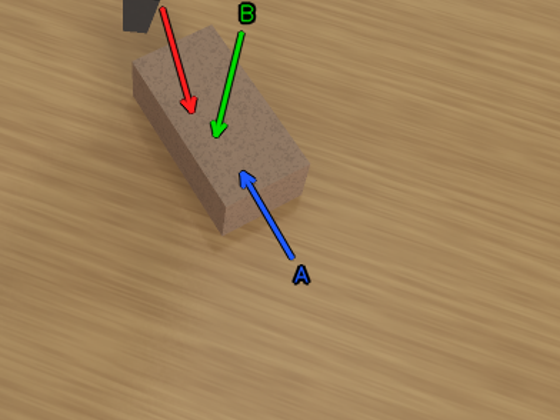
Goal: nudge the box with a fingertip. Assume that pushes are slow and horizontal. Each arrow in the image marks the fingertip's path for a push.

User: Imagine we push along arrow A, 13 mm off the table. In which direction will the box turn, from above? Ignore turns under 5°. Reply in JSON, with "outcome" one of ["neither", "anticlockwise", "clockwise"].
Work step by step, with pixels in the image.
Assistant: The push goes from (291, 257) to (242, 173).
In the image, it goes mostly up.
The center of mass is at (216, 128).
The push's line passes through the center of mass.
Pushing up, through the center of mass, slides it with almost no turn.
Answer: {"outcome": "neither"}
